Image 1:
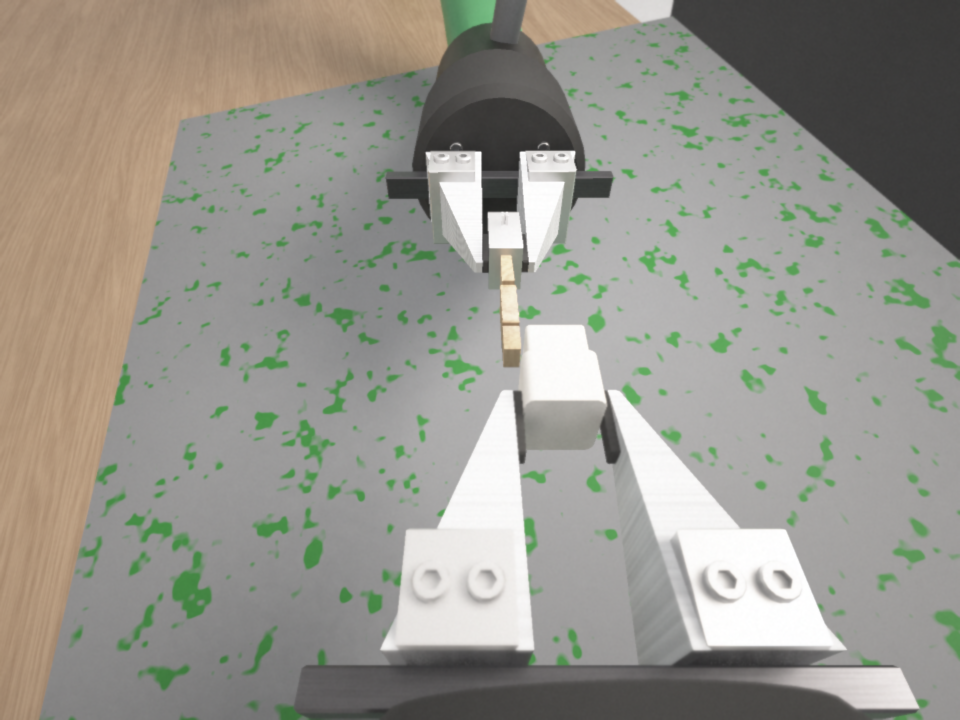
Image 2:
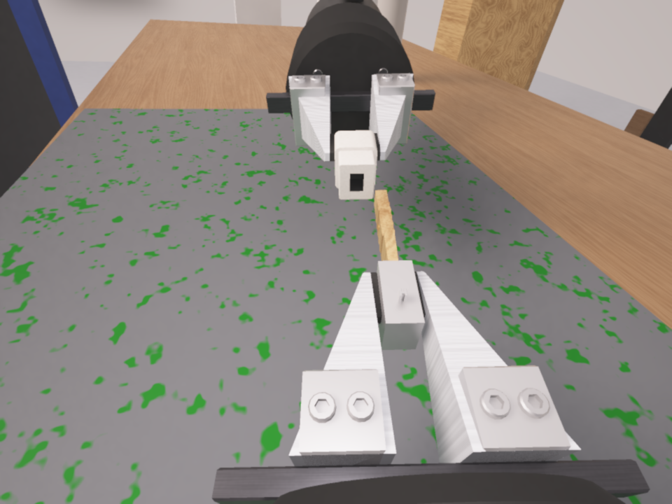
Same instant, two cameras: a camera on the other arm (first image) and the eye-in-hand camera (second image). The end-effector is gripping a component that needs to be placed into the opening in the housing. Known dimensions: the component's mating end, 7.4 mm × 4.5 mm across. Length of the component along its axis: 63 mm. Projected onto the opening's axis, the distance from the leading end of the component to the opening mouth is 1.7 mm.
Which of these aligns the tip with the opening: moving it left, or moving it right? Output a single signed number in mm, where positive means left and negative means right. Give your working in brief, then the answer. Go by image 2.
Tip at (380, 196), opening at (356, 182)
Gap along the axis ≈ 1.7 mm
Pushed straight in, it lands at (379, 194)
Its miss has a component of 21.4 px right
Scale that way ≈ 2.47 px/mm
Offset = 21.4 / 2.47 = 8.7 mm
Answer: +8.7

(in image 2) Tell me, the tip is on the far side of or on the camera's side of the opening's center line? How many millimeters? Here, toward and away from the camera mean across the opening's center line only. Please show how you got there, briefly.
Image 2: tip at (380, 196), opening at (356, 182)
Image 1: tip at (512, 358), opening at (551, 348)
Let g be the gap along the axis, d the offset away from image 2's camera, and s the offset to the right in image 2
s ≈ 8.7 mm
In image 2 it looks 6.6 mm out along the axis: 0.57 g + 0.82 d - 0.04 s = 6.6
In image 1 it looks -1.4 mm out along the axis: 0.74 g - 0.63 d + 0.23 s = -1.4
Solving: g = 1.6 mm, d = 7.3 mm
Answer: far side, 7.3 mm

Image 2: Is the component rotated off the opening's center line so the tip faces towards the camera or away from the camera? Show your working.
If it were straight, the component would be seen about 37° from end-on
It's seen about 40° from end-on
Its rear end leans 40 - 37 = 3° away from the camera, so its tip points towards the camera
Answer: towards

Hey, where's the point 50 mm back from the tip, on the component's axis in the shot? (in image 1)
(504, 253)

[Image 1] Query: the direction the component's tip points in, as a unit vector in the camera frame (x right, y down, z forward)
[0.01, 0.71, -0.70]

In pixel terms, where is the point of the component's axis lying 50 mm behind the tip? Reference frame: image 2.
(395, 299)

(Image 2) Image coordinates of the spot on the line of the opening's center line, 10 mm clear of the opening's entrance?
(357, 197)

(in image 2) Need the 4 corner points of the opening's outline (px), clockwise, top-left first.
(349, 173), (364, 173), (363, 191), (349, 191)

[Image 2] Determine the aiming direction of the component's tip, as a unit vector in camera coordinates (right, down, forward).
[-0.01, -0.75, 0.66]

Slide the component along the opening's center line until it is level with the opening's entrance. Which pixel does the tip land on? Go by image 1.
(512, 363)
